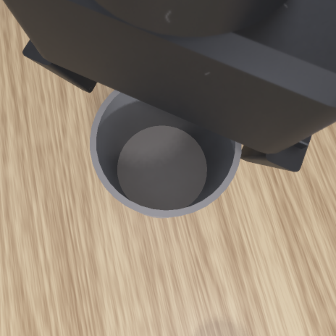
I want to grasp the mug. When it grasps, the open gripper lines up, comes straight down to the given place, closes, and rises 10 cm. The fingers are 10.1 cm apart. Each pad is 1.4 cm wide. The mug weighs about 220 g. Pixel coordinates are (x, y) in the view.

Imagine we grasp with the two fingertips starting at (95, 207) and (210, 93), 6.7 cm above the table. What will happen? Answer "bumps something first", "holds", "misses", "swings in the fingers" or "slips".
holds
